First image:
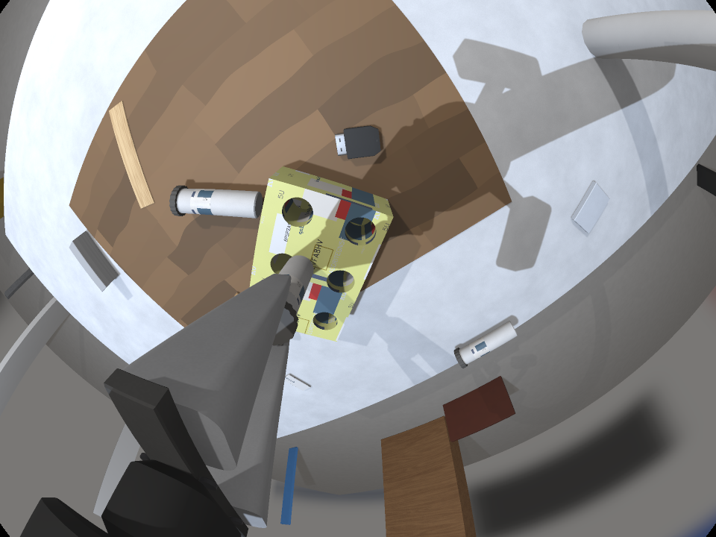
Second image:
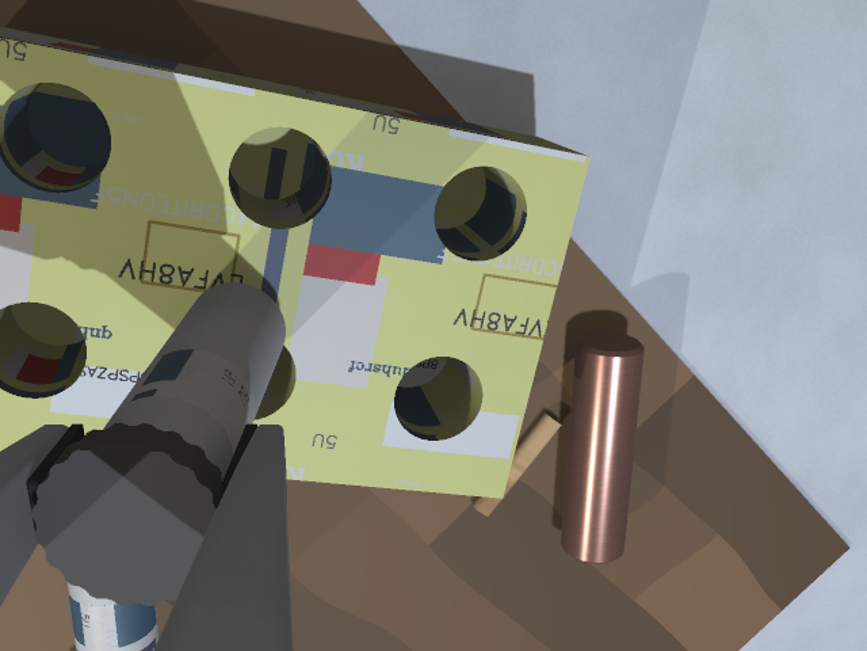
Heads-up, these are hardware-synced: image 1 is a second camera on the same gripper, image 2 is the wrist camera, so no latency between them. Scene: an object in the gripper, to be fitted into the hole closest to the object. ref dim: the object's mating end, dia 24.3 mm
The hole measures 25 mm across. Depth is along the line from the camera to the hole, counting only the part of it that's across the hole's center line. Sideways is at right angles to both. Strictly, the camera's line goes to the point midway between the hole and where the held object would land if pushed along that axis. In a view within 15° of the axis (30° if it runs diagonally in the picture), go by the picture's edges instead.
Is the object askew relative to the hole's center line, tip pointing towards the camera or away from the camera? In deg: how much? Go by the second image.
2.0° towards
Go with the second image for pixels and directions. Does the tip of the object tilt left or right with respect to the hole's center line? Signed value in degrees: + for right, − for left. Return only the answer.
12.5
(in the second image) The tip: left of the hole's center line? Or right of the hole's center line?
Left
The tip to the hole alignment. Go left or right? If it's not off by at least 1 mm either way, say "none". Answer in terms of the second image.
Right
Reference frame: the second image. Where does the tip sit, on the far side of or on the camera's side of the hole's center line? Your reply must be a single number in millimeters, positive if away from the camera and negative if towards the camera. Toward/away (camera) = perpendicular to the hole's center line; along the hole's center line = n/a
-14.9
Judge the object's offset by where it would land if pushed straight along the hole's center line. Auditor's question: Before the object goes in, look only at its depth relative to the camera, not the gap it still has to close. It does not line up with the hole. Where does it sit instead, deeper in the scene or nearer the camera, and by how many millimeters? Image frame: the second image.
Nearer the camera, 14.9 mm
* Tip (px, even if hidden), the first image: [299, 268]
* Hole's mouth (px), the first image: [284, 265]
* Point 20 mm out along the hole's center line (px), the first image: [278, 279]
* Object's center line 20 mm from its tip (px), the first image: [294, 277]
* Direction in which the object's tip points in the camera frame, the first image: [0.00, -0.35, 0.94]
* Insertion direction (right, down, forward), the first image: [-0.01, -0.55, 0.84]
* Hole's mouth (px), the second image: [247, 376]
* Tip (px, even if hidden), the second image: [237, 327]
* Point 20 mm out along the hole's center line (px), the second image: [250, 407]
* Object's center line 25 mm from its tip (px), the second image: [215, 367]
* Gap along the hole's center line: 4.2 mm
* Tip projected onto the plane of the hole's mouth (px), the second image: [237, 322]
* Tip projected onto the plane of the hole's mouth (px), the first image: [300, 265]
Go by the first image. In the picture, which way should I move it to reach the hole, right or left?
left
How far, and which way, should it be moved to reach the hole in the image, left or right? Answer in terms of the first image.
13.8 mm left
